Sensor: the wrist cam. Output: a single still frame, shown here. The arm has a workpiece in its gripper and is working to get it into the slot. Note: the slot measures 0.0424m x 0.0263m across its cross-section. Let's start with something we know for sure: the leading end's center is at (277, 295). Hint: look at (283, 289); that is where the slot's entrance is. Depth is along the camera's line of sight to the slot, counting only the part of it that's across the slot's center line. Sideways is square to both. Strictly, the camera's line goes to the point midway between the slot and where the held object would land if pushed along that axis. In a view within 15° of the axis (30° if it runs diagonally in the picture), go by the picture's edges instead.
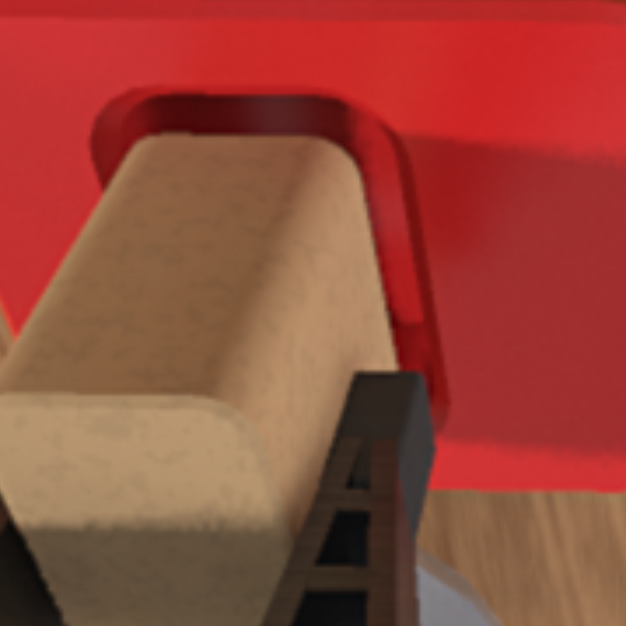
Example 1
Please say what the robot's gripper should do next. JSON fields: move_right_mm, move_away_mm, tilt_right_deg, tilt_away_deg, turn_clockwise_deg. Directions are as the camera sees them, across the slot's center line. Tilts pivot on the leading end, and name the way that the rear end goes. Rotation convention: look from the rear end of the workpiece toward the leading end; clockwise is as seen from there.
{"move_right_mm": 0.3, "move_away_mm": 0.6, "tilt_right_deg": 0, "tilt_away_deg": 0, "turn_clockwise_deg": 0}
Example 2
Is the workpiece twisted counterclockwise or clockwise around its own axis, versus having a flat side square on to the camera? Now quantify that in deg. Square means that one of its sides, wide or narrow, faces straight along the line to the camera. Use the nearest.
counterclockwise, 28°
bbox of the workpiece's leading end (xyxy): [127, 137, 404, 428]
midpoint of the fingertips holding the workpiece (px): (247, 409)
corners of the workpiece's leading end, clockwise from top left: (127, 137), (347, 139), (404, 428), (220, 425)
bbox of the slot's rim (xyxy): [111, 104, 430, 440]
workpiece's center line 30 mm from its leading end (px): (189, 516)
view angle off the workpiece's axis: 42°
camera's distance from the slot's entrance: 14.5 cm
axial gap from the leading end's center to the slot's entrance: 1.8 mm
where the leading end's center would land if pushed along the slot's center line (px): (282, 284)
